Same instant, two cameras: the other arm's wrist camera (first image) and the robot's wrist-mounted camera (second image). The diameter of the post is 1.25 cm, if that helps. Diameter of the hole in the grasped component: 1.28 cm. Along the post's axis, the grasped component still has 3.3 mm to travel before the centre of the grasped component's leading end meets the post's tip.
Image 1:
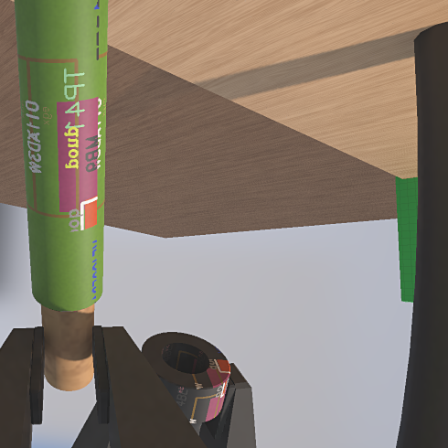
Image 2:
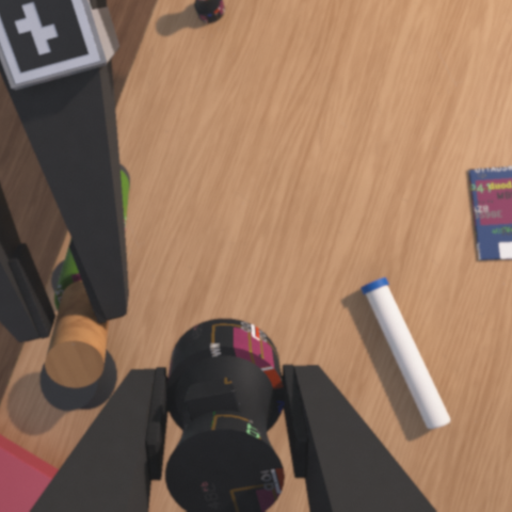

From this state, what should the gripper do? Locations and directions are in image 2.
Tilt the grasped component's rear end 7° to the right and 4° away from the viewer, pivoting on its leading end. Move the grasped component 32.1 mm to the left and 1.6 mm away from the viewer. Then push it straight on.
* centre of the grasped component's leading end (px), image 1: (185, 357)
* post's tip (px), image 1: (69, 371)
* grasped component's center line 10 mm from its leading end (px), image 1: (179, 387)
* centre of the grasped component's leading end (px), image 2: (224, 365)
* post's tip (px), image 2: (74, 364)
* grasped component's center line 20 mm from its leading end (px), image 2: (224, 429)
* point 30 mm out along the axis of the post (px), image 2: (53, 478)
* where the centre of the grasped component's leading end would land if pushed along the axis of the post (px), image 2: (223, 355)
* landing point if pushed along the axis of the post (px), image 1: (186, 348)

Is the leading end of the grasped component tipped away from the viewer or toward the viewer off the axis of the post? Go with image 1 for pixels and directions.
away

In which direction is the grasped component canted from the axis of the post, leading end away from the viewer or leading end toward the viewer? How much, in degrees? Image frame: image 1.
7° away

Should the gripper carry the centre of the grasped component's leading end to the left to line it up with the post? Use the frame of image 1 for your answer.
yes
